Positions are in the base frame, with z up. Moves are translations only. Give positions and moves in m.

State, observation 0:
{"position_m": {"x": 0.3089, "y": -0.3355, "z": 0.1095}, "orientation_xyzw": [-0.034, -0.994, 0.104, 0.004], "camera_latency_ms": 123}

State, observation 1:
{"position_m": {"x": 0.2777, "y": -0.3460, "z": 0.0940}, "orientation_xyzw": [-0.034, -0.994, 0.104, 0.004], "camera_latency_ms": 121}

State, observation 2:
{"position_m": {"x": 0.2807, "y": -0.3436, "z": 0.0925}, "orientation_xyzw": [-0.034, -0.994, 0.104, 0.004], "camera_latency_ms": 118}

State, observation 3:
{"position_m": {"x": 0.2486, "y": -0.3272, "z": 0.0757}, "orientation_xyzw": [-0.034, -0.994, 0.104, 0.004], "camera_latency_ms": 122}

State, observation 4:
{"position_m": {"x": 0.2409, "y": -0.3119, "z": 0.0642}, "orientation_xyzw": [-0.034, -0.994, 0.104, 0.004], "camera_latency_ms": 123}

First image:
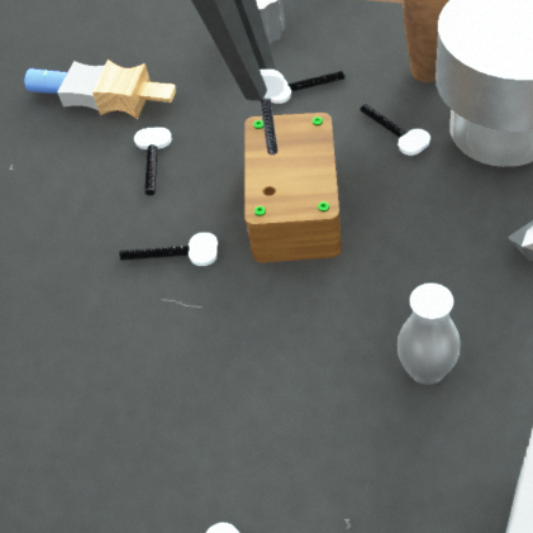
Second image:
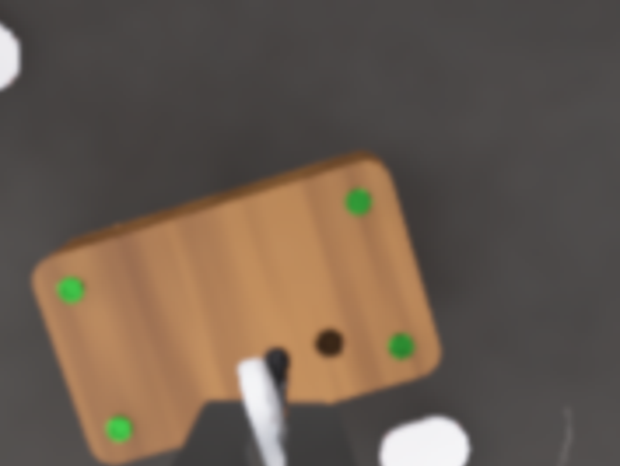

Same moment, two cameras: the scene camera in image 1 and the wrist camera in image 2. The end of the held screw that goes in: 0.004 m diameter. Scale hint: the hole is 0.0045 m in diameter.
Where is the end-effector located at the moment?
{"x": 0.2409, "y": -0.3119, "z": 0.0642}
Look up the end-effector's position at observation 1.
{"x": 0.2777, "y": -0.3460, "z": 0.0940}
